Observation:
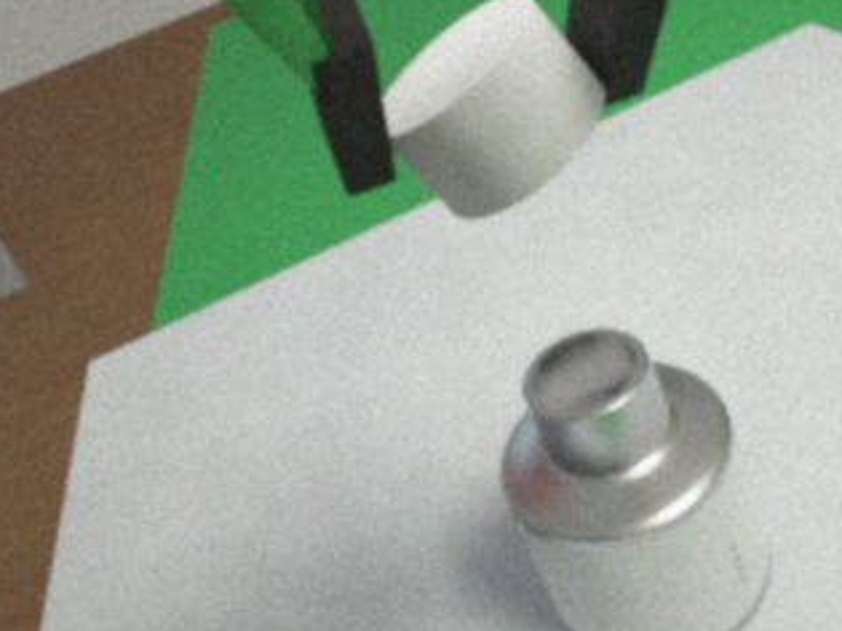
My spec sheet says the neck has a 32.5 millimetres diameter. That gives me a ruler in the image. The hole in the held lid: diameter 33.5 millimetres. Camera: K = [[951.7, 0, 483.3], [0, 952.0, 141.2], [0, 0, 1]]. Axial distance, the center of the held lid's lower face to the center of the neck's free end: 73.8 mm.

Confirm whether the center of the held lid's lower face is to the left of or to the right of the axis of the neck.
Right
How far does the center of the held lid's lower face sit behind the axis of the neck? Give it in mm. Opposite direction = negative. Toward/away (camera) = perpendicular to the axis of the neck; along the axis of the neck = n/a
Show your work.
Lower end at (524,146), neck at (583,370)
Gap along the axis ≈ 73.8 mm
Pushed straight on, it lands at (632,433)
Its miss has a component of 76.4 px toward the viewer
Scale that way ≈ 2.94 px/mm
Offset = 76.4 / 2.94 = 26.0 mm
So: -26.0
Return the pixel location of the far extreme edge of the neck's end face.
(570,333)
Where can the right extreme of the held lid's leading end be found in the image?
(601,85)
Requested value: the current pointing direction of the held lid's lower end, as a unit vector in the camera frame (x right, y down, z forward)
[0.63, 0.69, 0.37]
